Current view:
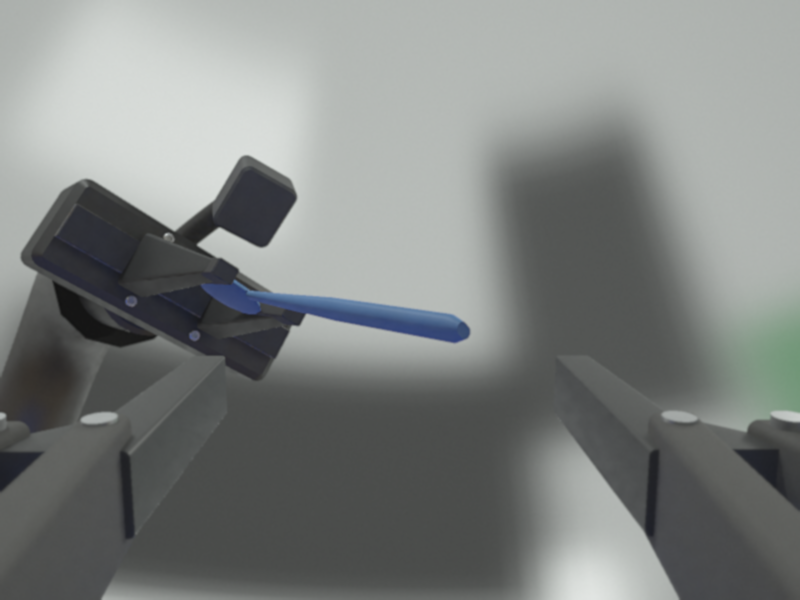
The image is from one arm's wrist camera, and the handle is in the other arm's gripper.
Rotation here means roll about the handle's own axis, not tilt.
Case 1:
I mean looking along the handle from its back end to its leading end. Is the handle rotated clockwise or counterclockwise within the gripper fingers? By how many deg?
Counterclockwise, 11°

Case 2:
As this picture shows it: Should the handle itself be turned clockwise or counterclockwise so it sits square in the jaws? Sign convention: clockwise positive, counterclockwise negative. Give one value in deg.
-11

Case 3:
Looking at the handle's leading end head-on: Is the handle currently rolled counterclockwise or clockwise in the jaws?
Clockwise

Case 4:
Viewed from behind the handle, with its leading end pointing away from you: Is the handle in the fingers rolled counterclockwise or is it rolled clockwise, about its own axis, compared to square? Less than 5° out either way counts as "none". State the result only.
Counterclockwise
